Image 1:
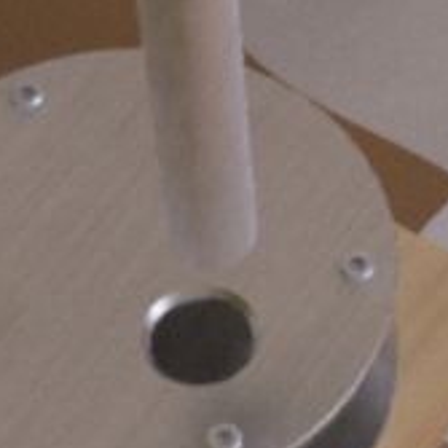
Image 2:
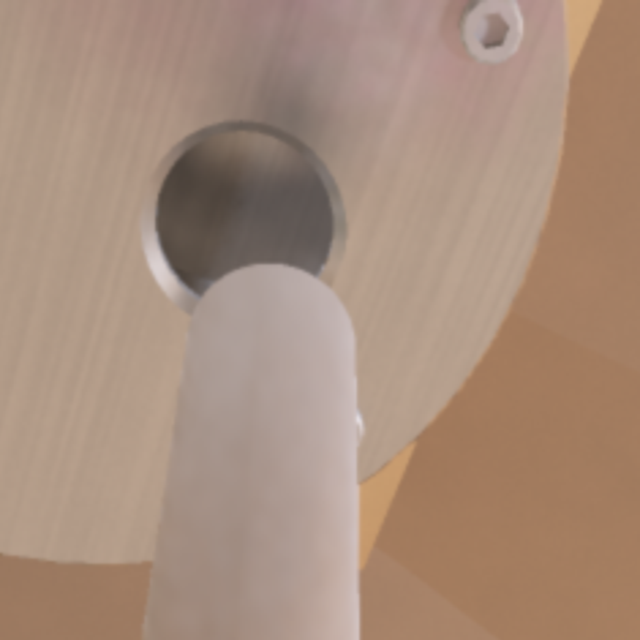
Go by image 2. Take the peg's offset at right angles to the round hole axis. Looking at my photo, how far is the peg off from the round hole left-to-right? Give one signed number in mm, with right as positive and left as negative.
+3.6 mm

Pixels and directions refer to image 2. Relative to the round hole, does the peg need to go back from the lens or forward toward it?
Back from the lens, 1.0 mm.
